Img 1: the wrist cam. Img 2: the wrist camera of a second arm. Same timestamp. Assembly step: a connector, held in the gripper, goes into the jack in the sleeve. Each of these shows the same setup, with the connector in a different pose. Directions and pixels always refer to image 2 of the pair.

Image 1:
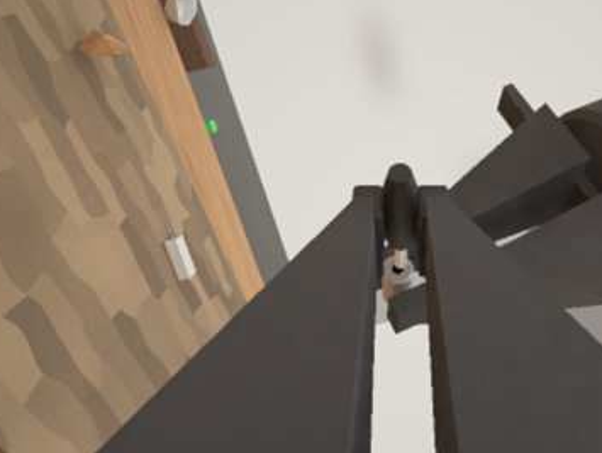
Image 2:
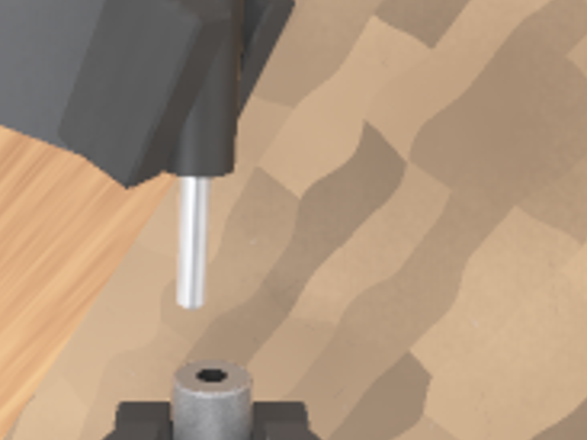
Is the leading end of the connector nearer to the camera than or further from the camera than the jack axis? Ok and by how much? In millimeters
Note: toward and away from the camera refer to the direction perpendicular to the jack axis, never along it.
0 mm
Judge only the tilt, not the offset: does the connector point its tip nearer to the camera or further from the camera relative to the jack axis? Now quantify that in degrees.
0.5 degrees nearer
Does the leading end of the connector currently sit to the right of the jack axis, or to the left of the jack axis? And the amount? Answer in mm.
3 mm left
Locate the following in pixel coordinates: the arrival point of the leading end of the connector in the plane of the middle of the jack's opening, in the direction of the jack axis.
[191, 374]
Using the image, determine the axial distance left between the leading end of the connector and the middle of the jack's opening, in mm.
10

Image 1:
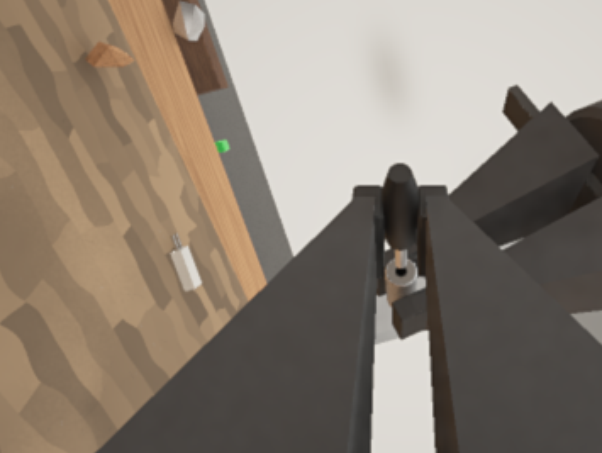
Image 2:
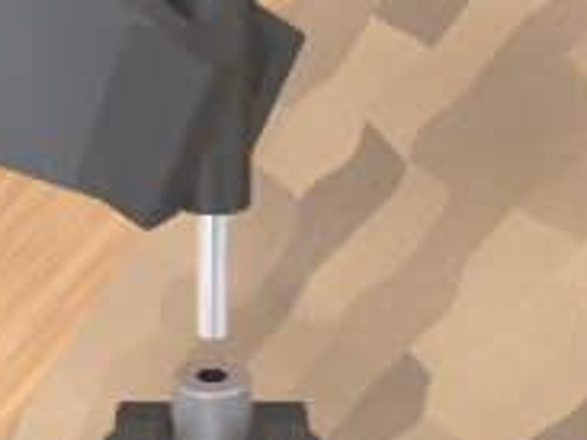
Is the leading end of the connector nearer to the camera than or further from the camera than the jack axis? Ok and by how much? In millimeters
0 mm
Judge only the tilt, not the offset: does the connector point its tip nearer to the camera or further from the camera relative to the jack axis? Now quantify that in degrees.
0.0 degrees
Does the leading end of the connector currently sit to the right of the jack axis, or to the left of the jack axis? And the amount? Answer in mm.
0 mm
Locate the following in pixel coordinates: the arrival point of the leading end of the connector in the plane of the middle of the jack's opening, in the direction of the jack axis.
[212, 375]
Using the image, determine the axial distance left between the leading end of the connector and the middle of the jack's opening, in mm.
6

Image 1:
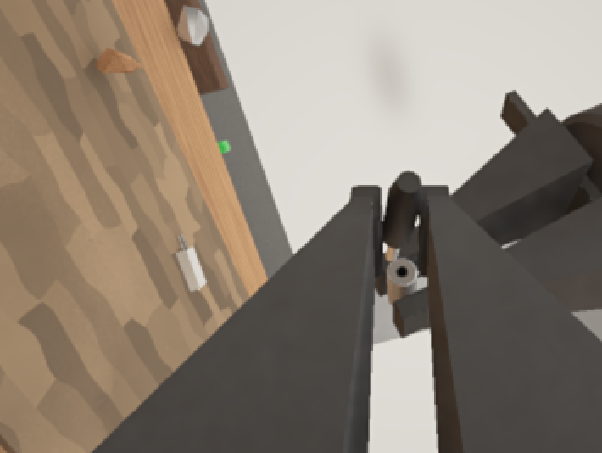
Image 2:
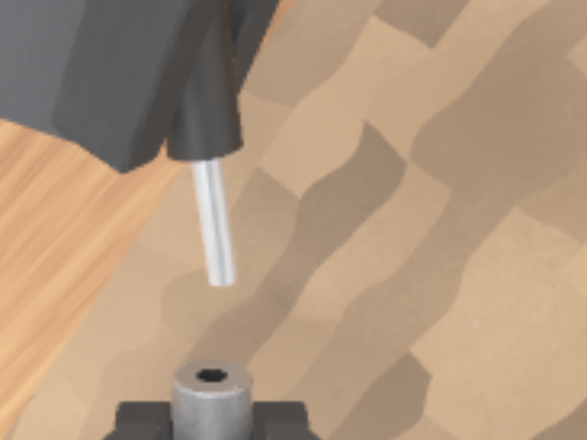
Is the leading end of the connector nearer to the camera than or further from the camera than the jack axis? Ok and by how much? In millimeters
3 mm further
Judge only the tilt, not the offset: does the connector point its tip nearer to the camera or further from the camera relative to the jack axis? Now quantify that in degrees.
3.2 degrees further
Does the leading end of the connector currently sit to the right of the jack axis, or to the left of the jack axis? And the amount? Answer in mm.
2 mm right
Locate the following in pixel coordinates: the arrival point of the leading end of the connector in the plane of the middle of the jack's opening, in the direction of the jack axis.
[223, 365]
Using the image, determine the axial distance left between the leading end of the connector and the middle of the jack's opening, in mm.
12

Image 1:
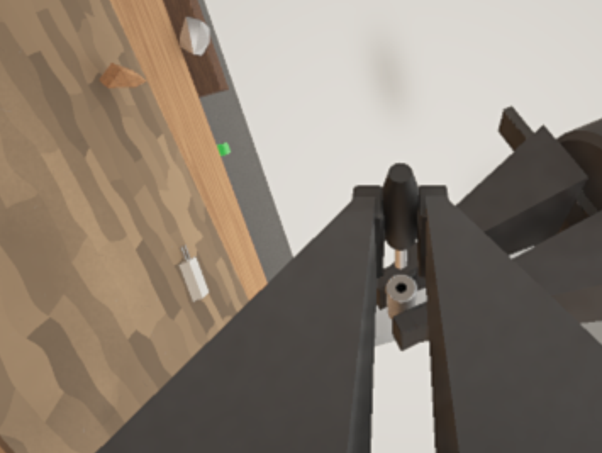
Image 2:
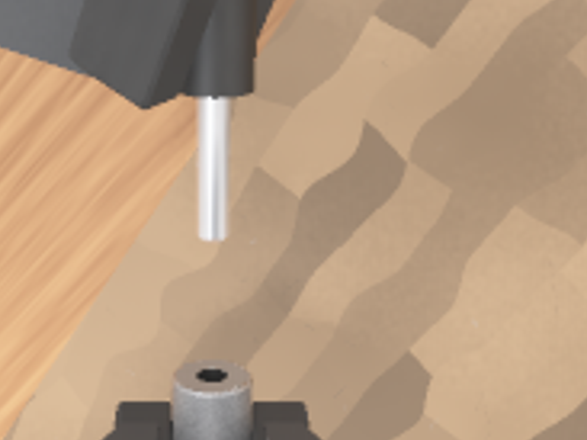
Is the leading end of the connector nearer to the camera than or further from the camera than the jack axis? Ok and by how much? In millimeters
0 mm
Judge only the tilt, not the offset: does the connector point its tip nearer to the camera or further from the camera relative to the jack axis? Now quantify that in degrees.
0.3 degrees further
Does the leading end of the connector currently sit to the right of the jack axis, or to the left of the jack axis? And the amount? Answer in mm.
0 mm
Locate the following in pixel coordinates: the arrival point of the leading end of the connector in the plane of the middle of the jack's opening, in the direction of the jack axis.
[212, 375]
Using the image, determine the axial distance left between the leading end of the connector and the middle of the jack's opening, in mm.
19

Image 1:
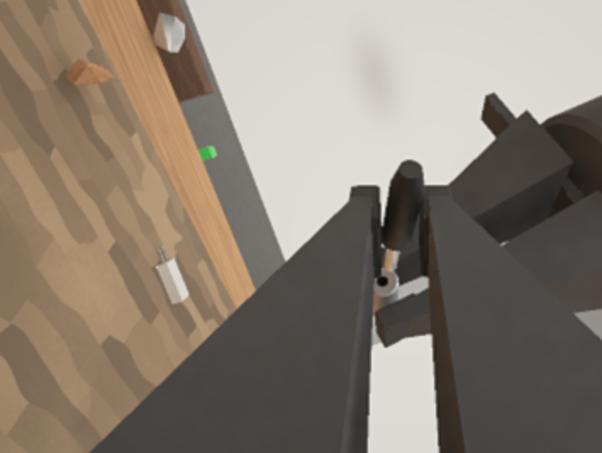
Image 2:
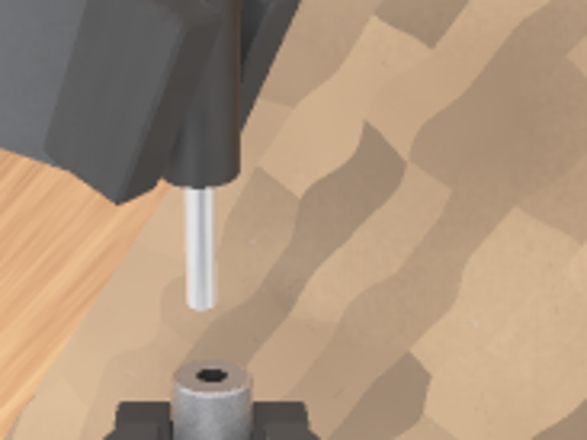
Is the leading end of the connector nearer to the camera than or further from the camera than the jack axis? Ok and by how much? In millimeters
2 mm nearer
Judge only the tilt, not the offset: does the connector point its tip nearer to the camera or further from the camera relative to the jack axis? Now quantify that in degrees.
8.0 degrees further
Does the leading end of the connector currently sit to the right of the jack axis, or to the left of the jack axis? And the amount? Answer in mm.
1 mm left
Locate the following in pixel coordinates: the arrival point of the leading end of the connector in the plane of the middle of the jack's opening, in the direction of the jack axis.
[202, 383]
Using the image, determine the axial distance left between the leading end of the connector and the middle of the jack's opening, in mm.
11

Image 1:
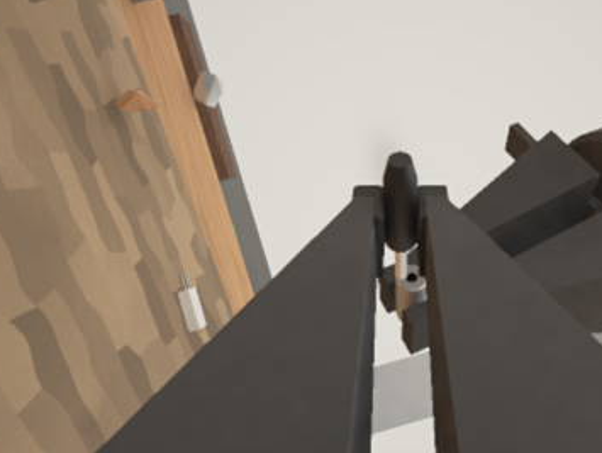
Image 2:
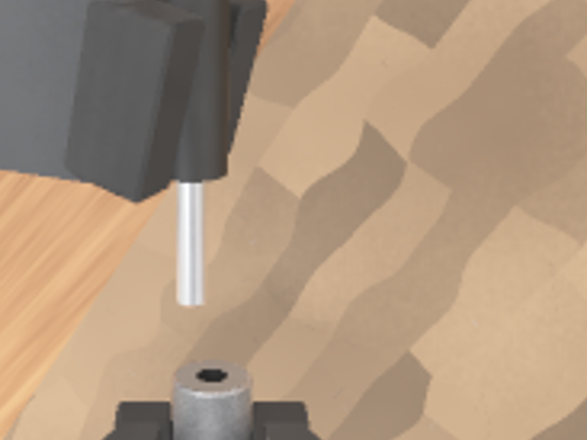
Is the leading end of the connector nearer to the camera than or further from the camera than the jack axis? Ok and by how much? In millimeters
5 mm further
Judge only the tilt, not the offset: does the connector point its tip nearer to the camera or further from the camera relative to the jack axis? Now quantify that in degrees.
0.0 degrees
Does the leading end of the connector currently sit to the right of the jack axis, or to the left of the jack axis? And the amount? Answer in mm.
3 mm left
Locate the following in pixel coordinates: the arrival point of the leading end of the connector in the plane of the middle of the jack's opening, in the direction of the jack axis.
[192, 358]
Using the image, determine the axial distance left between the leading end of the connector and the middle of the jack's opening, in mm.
8
